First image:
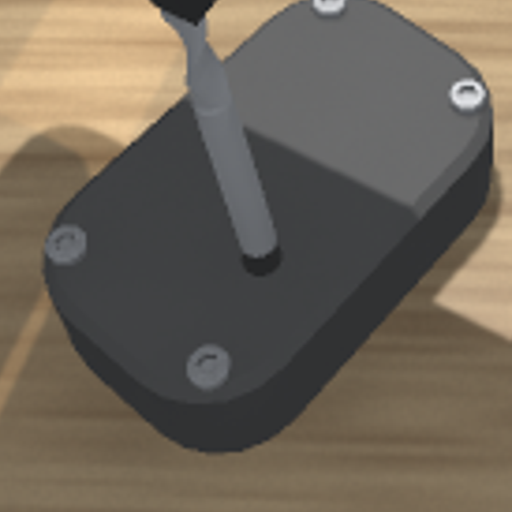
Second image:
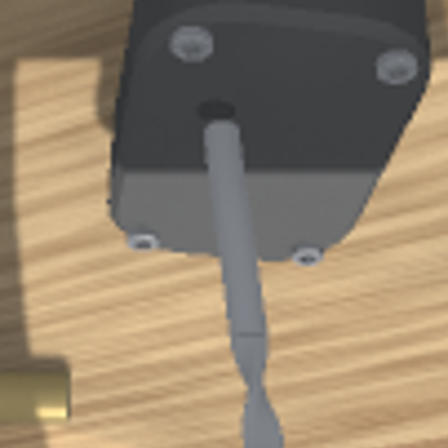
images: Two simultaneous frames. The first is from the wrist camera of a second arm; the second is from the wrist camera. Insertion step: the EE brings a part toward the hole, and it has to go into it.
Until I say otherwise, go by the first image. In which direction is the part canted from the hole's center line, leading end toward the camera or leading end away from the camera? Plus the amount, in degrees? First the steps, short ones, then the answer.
If it were straight, the part would be seen about 29° from end-on
It's seen about 36° from end-on
Its tail end leans 36 - 29 = 7° away from the camera, so its leading end points toward the camera
Final answer: toward, 7°
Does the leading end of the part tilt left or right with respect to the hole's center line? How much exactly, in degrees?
right, 3°
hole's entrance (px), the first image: [261, 257]
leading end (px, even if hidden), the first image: [259, 243]
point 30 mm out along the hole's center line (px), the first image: [228, 114]
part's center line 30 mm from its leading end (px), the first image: [202, 71]
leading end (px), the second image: [220, 127]
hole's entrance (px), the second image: [216, 111]
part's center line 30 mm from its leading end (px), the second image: [254, 374]
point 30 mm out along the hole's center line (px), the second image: [212, 351]
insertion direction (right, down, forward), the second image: [0.00, -0.81, 0.59]
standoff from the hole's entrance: 1.9 mm
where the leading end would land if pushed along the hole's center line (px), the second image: [220, 114]
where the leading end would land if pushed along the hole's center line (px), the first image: [261, 251]
